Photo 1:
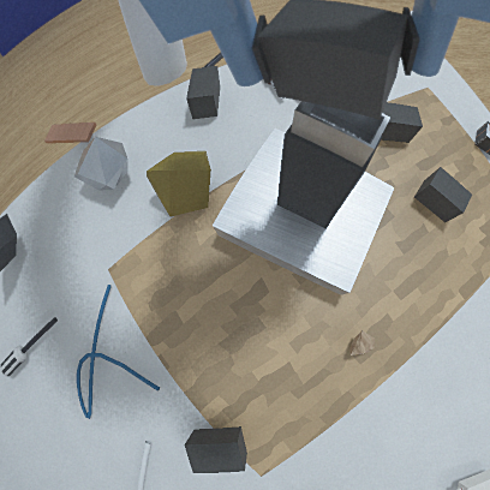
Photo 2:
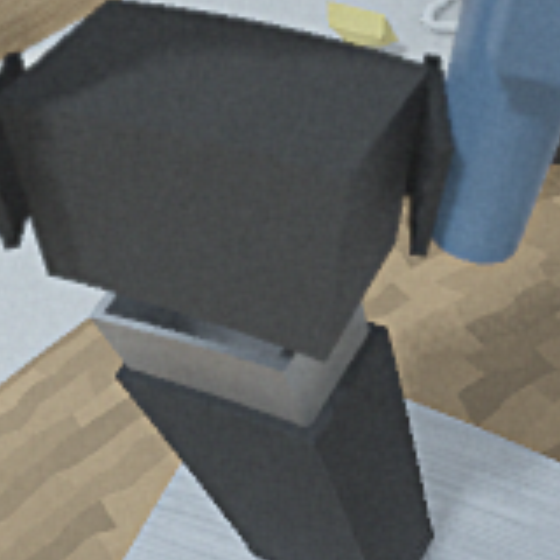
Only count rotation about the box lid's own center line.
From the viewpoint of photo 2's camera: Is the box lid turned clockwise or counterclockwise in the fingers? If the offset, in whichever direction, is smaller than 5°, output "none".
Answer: Clockwise
